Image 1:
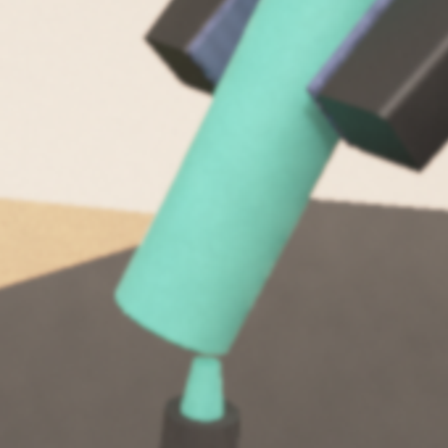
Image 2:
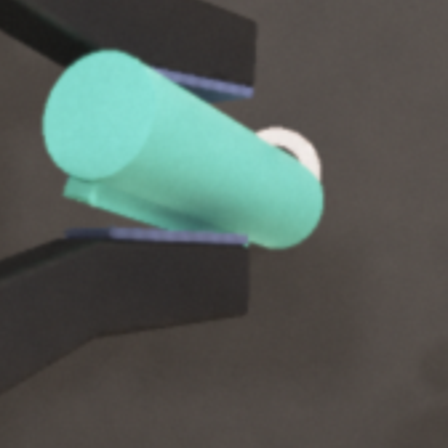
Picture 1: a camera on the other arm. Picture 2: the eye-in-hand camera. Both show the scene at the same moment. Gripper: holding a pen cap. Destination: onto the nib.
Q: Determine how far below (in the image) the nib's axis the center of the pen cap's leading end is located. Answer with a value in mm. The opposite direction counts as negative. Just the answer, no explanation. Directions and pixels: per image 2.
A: 5

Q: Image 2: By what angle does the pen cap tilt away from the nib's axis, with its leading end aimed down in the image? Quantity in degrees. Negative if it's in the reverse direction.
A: 9

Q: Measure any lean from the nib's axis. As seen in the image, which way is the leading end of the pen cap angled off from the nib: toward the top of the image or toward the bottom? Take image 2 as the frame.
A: bottom

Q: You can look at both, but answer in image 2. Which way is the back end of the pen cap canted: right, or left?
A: It's canted left.

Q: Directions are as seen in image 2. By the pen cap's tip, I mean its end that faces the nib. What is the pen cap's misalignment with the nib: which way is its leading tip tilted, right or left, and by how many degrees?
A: Right, 20 degrees

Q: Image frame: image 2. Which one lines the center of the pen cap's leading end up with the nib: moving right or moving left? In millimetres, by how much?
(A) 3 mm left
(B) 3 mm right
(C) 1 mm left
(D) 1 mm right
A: C

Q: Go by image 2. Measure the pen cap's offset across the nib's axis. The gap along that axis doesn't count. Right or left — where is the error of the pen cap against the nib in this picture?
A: Right

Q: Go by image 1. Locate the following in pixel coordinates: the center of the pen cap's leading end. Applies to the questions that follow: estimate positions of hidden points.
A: (170, 323)

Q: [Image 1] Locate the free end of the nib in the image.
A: (206, 361)

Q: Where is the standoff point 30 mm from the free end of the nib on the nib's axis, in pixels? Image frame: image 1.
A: (232, 82)

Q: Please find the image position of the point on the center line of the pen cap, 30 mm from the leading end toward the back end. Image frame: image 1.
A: (300, 72)

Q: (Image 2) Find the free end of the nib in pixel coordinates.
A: (274, 168)

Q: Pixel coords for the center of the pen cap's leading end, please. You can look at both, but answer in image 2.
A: (280, 203)

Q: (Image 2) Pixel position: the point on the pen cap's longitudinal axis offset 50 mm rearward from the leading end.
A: (117, 123)

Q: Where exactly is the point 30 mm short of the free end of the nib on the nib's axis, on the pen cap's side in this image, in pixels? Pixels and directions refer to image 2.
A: (269, 157)

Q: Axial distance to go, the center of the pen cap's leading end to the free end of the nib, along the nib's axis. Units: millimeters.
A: 3 mm

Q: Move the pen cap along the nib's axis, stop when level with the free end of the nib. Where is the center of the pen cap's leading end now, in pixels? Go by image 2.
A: (280, 203)

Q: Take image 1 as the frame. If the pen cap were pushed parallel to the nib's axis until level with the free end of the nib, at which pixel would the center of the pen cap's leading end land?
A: (168, 345)
